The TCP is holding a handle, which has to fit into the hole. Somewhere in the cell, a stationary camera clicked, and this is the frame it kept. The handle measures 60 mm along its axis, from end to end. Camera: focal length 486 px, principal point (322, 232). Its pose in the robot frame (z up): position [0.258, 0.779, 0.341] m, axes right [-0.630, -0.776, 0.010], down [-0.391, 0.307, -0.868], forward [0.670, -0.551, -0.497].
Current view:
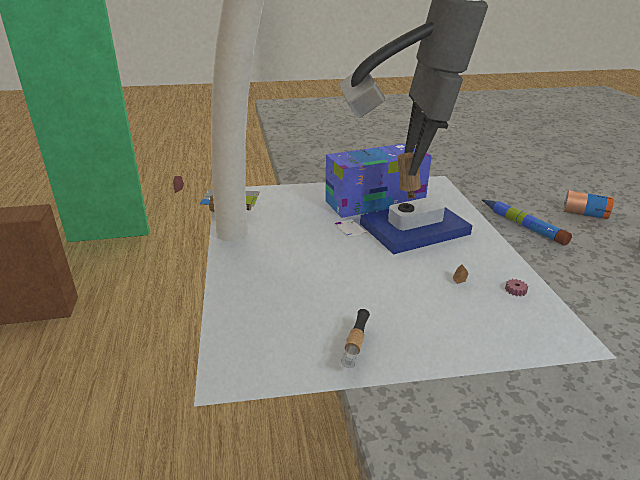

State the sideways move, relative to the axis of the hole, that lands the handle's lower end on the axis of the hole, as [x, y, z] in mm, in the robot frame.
[1.6, 6.4, 0.0]
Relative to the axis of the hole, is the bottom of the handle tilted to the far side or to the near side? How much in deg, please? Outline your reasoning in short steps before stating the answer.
If it were straight, the handle would be seen about 65° from end-on
It's seen about 68° from end-on
Its top leans 68 - 65 = 3° to the far side, so its bottom points to the near side
Answer: near side, 3 degrees
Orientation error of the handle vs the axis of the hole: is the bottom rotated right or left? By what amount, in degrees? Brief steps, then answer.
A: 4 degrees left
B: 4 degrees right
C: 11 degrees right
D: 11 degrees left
Bottom at (411, 197)
50 mm back along its center line: (408, 162)
If it were straight, that would be at (415, 163)
The difference has a component of 7.2 px left
At about 0.77 px/mm, that's 7.2 / 0.77 = 9.4 mm
Its top leans asin(9.4 / 50) = 11° that way, so its bottom points right
Answer: C
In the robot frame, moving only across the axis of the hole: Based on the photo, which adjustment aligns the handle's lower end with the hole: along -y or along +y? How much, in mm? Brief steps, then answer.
Move right ≈ -5.3 mm, along [-0.77, -0.64, 0.00]
Move to the far side ≈ -4.0 mm, along [0.64, -0.77, 0.00]
y: -5.3 × -0.64 + -4.0 × -0.77 = 6.5 mm
Answer: +y, 6.5 mm
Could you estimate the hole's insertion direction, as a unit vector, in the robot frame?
[0.00, 0.00, -1.00]
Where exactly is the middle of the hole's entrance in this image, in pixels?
(406, 206)
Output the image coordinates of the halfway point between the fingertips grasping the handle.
(408, 169)
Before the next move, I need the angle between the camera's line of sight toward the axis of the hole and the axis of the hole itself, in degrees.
64 degrees
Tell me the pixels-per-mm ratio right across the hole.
0.7
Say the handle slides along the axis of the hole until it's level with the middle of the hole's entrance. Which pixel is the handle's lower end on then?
(410, 205)
